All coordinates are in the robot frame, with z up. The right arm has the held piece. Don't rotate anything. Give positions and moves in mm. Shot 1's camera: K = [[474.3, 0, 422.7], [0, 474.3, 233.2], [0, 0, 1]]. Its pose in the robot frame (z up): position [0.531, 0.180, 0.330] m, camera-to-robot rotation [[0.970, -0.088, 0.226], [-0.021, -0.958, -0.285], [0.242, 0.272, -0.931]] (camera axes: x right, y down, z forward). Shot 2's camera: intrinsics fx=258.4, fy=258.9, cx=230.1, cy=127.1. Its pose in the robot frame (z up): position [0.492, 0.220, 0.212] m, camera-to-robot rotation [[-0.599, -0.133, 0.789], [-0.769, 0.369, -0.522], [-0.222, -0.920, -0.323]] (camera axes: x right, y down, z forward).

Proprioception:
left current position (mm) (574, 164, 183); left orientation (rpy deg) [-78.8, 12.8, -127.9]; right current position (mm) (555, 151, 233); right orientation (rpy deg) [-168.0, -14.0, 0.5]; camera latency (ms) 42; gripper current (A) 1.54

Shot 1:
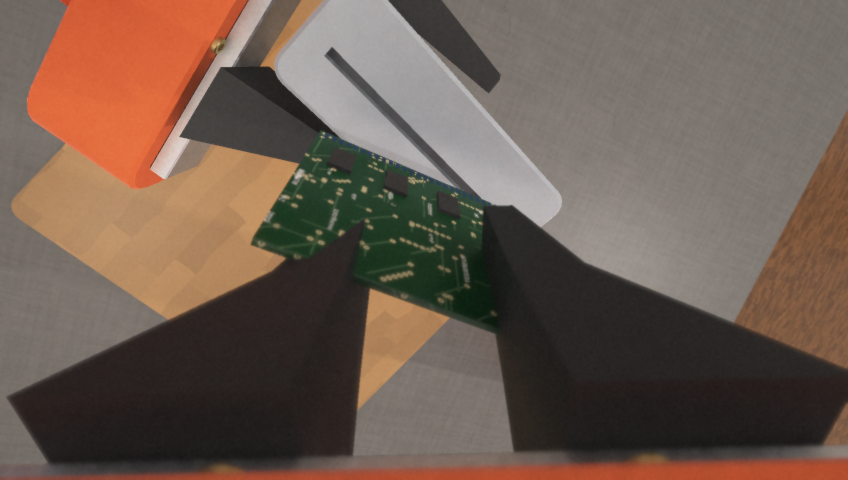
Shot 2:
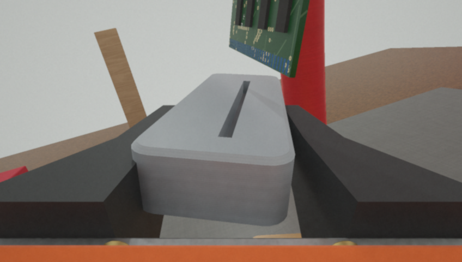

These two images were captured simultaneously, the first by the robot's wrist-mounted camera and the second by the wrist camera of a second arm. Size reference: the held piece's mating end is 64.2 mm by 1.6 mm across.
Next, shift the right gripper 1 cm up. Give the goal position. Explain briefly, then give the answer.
Now at (555, 151, 233)
Move by (0, 0, 10)
x: 555 + 0 = 555
y: 151 + 0 = 151
z: 233 + 10 = 243
Answer: (555, 151, 243)
